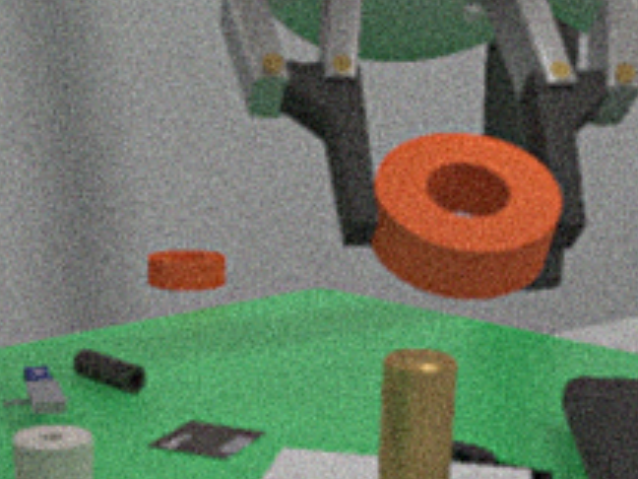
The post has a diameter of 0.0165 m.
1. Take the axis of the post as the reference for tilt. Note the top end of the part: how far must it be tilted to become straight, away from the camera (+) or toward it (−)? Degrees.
31°

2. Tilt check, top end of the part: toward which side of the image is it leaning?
Right

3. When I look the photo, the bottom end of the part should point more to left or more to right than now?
right

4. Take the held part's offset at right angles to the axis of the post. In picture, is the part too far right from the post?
Yes

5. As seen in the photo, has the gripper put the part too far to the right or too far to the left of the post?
It has put it too far to the right.
